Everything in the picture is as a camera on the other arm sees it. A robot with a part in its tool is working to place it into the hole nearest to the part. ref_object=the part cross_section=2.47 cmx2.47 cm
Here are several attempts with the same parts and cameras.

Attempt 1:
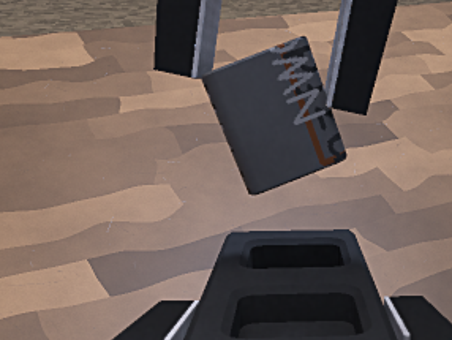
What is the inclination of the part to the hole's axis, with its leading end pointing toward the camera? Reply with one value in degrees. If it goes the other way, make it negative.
-1

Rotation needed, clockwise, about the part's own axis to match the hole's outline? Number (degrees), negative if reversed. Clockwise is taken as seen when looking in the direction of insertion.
6

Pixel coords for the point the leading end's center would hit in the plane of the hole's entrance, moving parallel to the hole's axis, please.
[297, 258]

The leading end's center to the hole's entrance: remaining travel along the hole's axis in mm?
22 mm

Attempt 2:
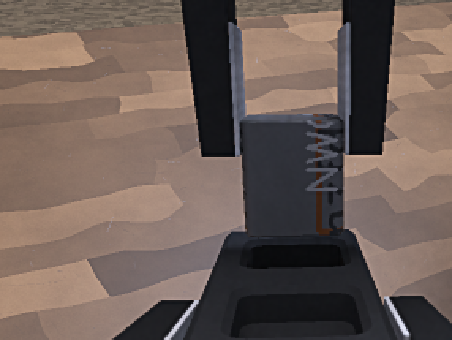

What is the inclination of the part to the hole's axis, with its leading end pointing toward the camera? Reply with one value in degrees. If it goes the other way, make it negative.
0

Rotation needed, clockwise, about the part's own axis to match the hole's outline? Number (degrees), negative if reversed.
0

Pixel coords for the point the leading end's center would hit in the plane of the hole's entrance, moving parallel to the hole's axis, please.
[295, 251]

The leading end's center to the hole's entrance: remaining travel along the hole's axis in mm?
7 mm
